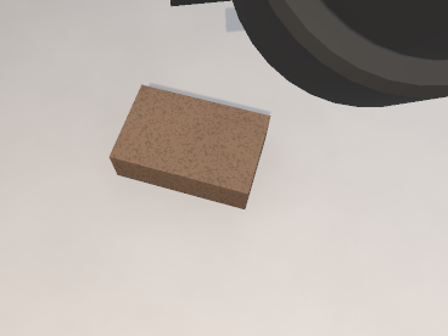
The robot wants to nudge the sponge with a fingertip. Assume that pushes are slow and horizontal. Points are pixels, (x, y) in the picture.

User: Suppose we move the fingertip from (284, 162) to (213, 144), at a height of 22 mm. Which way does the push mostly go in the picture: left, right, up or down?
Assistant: left

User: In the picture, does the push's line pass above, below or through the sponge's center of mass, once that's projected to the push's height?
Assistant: Through it

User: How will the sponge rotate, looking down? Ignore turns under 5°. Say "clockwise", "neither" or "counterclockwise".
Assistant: neither
